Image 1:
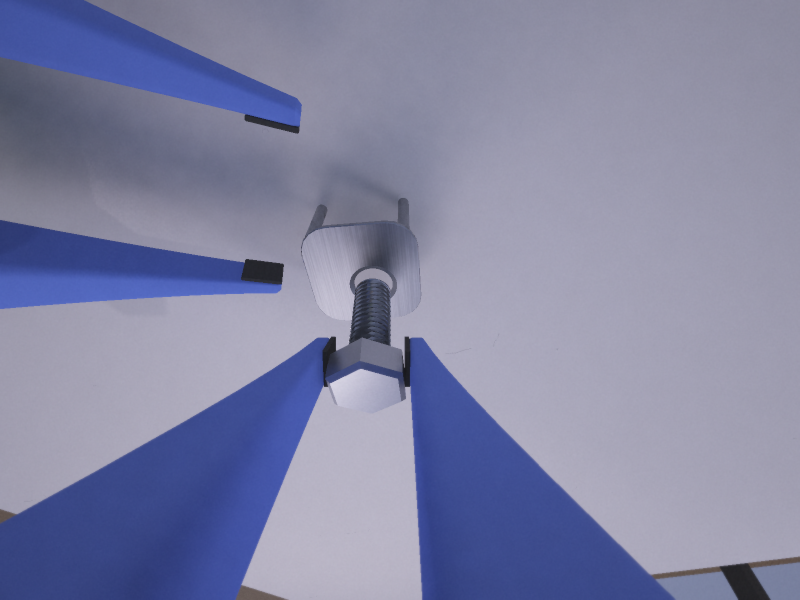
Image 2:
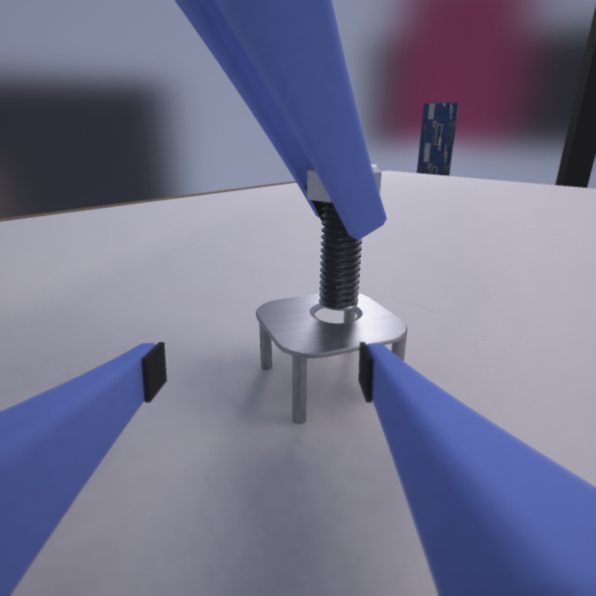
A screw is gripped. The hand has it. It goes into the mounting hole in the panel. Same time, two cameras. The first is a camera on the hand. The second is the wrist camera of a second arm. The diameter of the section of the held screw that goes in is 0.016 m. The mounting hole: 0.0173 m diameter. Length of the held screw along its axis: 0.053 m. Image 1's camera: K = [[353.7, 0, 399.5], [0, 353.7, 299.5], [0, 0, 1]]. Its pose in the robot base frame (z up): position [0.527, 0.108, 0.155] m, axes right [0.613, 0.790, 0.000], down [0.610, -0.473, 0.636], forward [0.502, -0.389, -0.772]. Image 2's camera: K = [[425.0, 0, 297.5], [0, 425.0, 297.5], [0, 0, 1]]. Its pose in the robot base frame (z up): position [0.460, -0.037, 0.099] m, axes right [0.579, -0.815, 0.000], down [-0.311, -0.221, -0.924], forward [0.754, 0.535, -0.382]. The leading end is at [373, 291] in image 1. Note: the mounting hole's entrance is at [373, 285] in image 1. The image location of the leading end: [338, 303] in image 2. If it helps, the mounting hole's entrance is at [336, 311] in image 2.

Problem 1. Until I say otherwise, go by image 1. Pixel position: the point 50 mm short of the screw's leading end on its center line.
[367, 386]

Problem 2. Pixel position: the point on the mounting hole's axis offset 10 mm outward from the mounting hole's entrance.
[372, 299]

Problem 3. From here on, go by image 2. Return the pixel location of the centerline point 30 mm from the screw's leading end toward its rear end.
[342, 228]

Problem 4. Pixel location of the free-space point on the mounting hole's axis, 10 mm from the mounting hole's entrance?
[336, 288]

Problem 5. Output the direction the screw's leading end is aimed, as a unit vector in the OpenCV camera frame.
[-0.01, 0.93, 0.36]

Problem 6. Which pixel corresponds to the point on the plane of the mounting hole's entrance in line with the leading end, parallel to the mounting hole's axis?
[338, 311]

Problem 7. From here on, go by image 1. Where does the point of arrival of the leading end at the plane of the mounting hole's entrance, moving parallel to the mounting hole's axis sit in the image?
[373, 286]

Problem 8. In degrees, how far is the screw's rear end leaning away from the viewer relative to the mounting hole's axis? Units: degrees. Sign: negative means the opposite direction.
1

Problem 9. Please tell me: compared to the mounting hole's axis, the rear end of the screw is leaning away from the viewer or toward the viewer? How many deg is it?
away, 1 degree

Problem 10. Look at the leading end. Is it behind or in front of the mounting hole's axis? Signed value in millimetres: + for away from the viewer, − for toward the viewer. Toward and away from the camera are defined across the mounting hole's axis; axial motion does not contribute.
1

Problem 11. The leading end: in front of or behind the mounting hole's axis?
behind

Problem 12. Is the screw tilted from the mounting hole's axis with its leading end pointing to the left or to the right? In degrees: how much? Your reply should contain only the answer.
left, 1 degree

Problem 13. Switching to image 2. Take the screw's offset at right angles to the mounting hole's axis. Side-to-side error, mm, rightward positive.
1 mm
